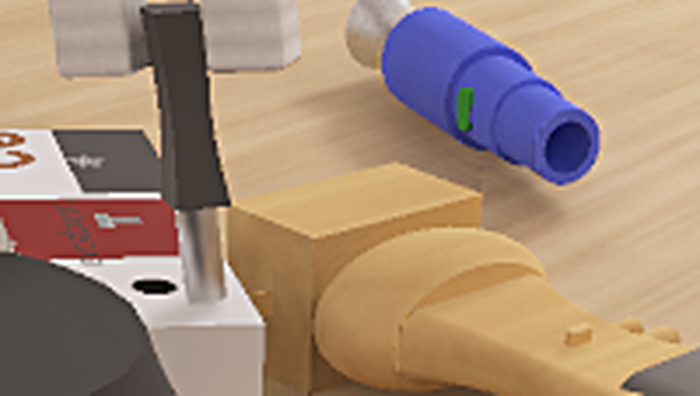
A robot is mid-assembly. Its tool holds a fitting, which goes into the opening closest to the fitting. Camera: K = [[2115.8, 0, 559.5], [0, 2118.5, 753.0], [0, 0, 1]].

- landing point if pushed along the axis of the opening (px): (207, 303)
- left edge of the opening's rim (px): (131, 285)
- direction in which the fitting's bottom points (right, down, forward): [0.05, 0.90, 0.43]
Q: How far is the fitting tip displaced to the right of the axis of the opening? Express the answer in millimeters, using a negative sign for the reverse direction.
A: +5.9
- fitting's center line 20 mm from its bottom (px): (185, 116)
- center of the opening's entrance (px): (154, 286)
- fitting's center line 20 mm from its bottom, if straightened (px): (209, 122)
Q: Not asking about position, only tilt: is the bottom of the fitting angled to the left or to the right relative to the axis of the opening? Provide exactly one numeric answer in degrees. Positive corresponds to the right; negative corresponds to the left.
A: +7.2
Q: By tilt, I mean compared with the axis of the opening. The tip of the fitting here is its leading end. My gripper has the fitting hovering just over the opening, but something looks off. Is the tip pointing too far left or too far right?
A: Too far right.
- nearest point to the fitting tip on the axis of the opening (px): (154, 282)
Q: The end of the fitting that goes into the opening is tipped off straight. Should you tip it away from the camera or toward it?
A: away
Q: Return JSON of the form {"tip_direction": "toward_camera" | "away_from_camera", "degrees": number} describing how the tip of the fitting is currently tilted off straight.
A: {"tip_direction": "toward_camera", "degrees": 7.9}
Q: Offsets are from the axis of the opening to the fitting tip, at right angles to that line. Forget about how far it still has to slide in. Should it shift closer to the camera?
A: No
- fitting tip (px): (207, 298)
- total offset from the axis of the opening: 7.5 mm
